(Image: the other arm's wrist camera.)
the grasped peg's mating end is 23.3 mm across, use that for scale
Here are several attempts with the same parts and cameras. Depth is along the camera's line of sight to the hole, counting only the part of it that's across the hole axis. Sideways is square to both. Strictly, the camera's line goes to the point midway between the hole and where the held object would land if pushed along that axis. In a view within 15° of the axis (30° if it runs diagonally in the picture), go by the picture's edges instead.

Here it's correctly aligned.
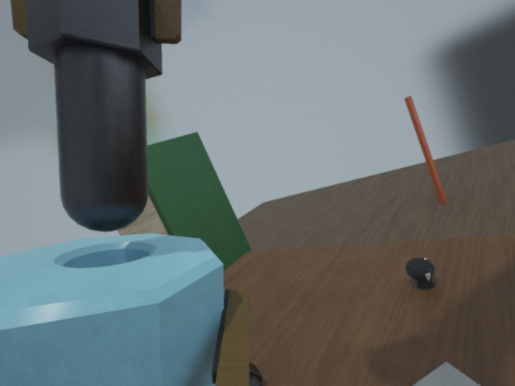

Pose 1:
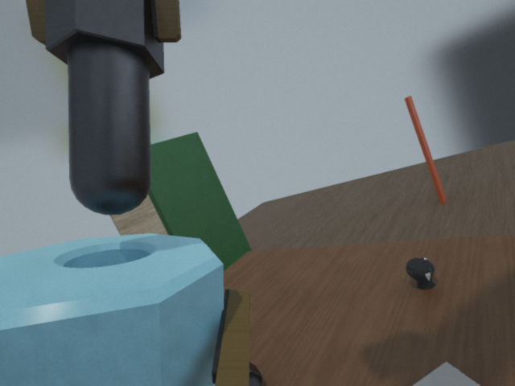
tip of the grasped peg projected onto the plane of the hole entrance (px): (114,249)
